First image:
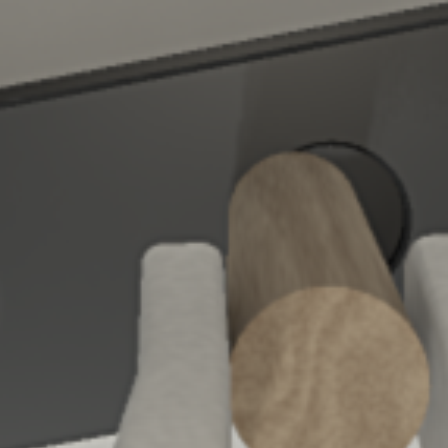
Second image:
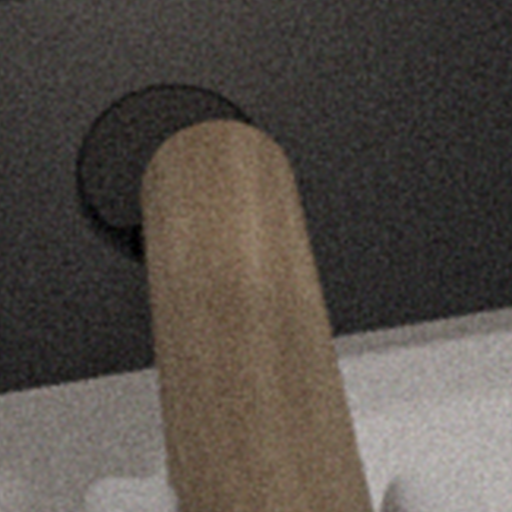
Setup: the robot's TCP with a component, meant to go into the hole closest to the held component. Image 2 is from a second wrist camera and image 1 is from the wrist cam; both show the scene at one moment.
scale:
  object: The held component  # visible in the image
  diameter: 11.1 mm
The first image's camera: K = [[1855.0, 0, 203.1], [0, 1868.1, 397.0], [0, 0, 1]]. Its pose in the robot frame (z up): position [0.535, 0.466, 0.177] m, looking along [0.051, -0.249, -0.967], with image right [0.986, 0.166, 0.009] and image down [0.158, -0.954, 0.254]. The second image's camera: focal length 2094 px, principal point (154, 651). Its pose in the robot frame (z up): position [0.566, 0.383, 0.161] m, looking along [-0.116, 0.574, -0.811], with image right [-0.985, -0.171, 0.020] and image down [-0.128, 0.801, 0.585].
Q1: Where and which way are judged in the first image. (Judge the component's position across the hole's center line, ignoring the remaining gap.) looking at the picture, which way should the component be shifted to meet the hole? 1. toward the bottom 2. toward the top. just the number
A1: 1

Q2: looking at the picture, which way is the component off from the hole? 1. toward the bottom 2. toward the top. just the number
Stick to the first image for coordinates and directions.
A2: 2

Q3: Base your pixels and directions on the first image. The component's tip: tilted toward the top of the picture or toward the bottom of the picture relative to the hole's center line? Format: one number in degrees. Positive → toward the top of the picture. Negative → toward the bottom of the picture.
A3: 0
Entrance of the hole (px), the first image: (330, 223)
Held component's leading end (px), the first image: (293, 217)
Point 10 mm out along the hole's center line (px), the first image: (339, 243)
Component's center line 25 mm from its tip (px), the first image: (304, 271)
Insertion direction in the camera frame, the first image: [-0.01, -0.25, 0.97]
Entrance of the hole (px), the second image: (172, 178)
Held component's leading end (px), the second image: (218, 194)
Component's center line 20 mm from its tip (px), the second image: (239, 324)
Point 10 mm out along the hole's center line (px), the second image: (176, 237)
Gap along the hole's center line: 1 mm
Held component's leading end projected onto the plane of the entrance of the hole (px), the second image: (217, 187)
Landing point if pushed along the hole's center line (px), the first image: (292, 215)
